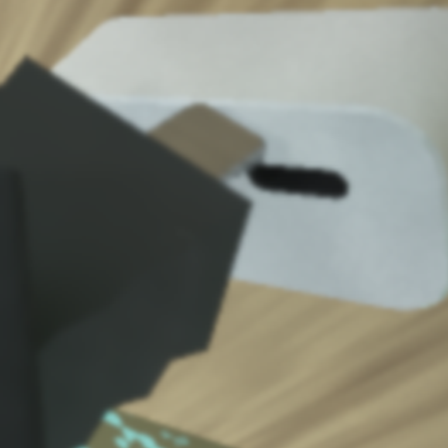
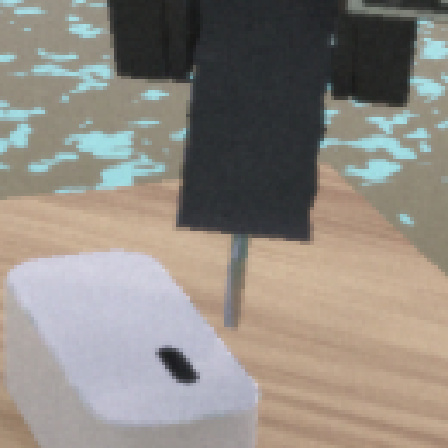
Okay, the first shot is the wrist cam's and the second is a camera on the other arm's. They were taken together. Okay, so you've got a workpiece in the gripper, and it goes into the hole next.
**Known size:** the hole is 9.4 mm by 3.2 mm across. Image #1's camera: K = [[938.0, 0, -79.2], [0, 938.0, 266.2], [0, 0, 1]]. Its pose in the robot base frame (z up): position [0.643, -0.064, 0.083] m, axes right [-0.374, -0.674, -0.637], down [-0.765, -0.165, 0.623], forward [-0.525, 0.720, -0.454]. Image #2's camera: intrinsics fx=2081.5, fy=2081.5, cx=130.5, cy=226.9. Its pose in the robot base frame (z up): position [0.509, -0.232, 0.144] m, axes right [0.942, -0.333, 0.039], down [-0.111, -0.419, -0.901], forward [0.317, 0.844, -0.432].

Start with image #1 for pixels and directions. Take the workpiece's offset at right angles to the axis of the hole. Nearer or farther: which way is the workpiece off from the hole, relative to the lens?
Nearer
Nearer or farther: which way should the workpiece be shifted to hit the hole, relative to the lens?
Farther
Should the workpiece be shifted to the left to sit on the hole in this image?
No
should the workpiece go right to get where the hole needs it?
yes
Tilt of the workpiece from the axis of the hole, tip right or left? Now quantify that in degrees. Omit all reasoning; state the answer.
right, 12°
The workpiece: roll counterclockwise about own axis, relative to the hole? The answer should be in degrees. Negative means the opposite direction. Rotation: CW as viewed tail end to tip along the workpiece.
-23
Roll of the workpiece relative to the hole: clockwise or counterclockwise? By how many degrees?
clockwise, 23°
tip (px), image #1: (230, 128)
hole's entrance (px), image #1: (296, 180)
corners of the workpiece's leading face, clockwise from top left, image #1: (198, 98), (268, 140), (263, 158), (194, 116)
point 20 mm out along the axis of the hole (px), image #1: (179, 329)
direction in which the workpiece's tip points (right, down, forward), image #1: [0.78, -0.49, 0.39]
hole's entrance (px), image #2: (177, 364)
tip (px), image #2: (230, 319)
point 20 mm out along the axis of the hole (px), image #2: (185, 217)
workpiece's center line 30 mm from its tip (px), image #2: (258, 82)
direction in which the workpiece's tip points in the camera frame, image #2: [-0.10, 0.96, 0.24]
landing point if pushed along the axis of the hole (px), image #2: (229, 346)
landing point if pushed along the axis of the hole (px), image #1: (252, 103)
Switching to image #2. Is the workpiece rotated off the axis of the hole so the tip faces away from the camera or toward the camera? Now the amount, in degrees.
toward, 12°
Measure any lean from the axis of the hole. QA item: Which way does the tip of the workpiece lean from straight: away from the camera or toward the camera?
The tip leans 12° toward the camera.
